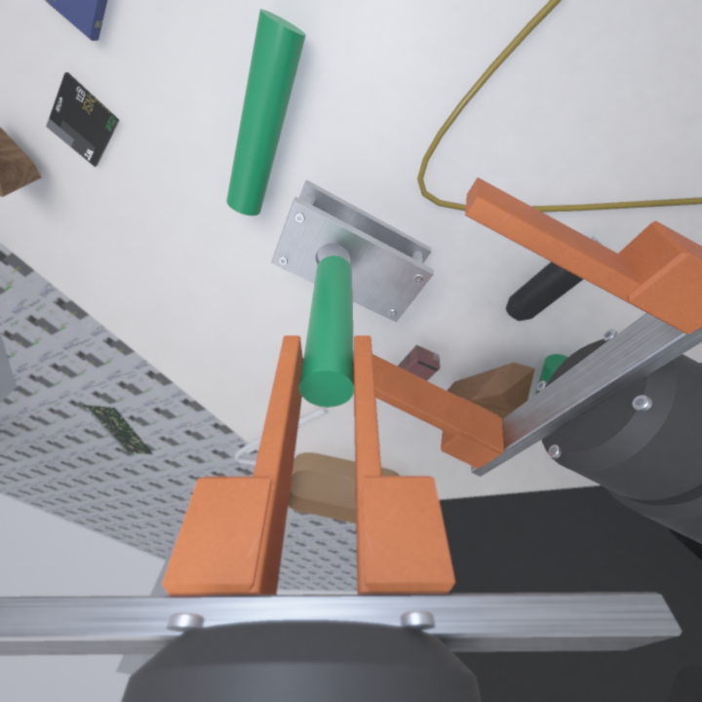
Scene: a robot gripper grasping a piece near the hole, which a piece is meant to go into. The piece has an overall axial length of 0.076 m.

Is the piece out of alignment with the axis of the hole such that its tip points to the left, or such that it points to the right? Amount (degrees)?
left, 6 degrees
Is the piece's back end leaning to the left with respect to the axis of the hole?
no
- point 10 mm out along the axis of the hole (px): (329, 270)
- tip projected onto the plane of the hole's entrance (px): (337, 262)
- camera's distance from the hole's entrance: 17.8 cm
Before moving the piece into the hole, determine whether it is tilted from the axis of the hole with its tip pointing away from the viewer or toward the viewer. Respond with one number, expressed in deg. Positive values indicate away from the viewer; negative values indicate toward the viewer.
+4
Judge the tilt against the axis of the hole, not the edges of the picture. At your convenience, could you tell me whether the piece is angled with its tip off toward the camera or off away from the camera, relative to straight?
Away
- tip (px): (334, 272)
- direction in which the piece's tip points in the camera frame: [0.00, -0.67, 0.74]
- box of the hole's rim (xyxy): [315, 243, 350, 275]
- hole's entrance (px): (332, 259)
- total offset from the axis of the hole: 2.5 mm
